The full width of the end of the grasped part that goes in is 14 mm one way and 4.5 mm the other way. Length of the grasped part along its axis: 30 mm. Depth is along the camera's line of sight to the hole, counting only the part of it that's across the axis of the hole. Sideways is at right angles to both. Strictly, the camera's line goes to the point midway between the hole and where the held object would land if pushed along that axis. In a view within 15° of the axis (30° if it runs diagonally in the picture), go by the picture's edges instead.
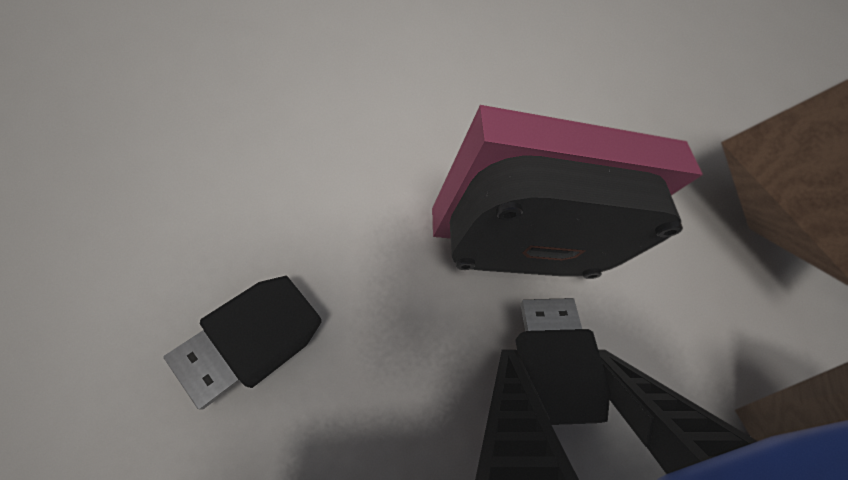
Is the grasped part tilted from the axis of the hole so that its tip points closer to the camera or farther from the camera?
Farther
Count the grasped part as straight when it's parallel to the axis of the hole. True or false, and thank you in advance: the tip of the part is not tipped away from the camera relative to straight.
False
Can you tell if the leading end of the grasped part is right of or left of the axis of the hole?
Left
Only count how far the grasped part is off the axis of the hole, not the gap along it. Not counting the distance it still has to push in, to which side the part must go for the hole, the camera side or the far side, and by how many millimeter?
To the camera side, 5.0 mm.
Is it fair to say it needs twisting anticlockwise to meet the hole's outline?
No
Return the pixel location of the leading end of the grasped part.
[545, 301]
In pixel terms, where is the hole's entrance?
[551, 253]
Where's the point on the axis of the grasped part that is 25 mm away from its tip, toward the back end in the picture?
[567, 400]
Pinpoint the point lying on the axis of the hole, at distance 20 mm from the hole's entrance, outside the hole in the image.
[566, 326]
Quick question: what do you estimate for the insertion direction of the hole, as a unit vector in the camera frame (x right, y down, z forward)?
[-0.02, -0.89, 0.46]
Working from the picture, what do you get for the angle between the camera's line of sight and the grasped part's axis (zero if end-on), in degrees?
71°
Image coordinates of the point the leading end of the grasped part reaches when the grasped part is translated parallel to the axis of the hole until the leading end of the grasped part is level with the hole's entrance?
[538, 262]
